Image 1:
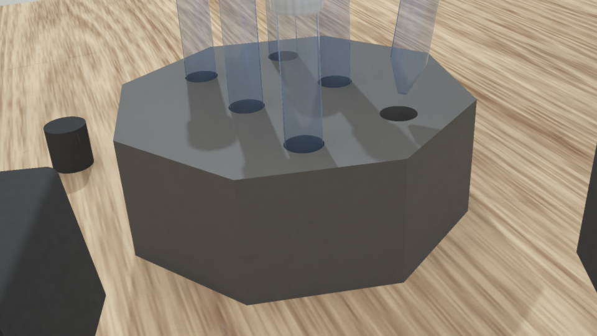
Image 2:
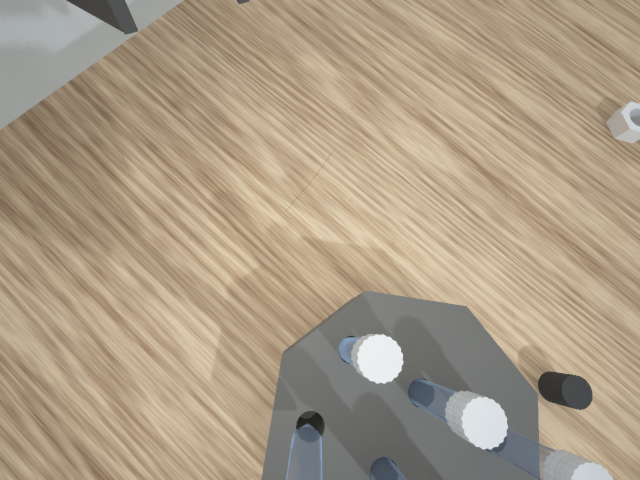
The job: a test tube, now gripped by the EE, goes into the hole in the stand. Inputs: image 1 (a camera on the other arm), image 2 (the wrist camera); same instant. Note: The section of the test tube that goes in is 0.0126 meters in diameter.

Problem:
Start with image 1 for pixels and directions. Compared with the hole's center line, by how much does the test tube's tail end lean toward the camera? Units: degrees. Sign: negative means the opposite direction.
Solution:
-13

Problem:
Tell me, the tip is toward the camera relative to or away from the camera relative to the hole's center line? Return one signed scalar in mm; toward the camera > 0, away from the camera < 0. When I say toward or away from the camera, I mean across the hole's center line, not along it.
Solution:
2

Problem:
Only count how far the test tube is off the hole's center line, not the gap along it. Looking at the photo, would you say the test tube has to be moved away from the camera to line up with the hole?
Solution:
Yes

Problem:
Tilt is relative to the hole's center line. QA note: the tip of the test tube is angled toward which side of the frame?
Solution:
Left

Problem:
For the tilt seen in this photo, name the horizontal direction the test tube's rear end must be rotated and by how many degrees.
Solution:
Left, 9°
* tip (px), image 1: (402, 93)
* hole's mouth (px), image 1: (398, 113)
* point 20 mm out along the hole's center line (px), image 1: (399, 59)
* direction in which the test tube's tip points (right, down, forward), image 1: [-0.14, 0.95, 0.29]
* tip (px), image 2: (307, 427)
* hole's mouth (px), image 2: (310, 426)
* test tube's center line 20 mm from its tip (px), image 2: (305, 455)
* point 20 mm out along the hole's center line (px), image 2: (313, 439)
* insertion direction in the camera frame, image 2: [-0.08, 0.26, 0.96]
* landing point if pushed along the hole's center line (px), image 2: (306, 422)
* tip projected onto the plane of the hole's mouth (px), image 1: (401, 116)

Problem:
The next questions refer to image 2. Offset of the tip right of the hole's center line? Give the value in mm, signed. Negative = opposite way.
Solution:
-2

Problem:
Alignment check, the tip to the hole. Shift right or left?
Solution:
right
